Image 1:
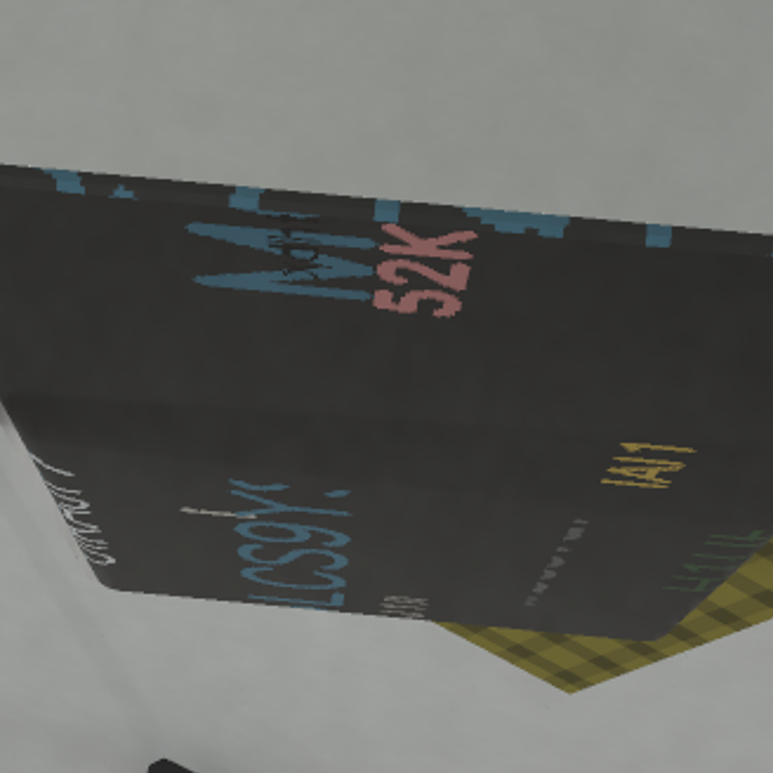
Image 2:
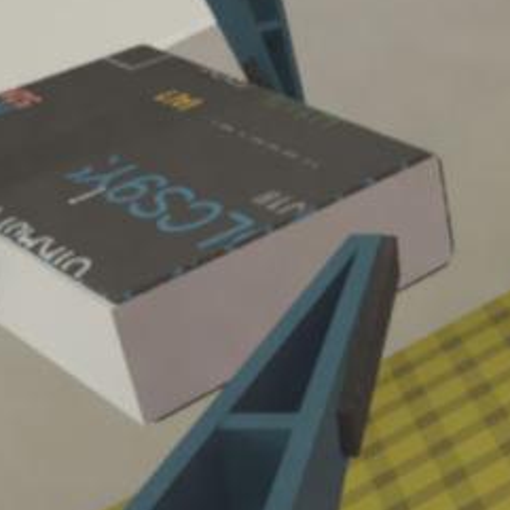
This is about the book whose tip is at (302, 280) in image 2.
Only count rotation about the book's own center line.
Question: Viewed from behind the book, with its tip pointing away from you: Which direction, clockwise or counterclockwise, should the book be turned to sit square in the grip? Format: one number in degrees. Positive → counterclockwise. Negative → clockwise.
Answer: 6

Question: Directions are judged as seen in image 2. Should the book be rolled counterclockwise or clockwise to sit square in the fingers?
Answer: clockwise

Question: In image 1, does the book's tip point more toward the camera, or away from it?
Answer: away

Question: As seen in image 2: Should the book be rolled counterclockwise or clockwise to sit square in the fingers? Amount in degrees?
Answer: clockwise, 6°
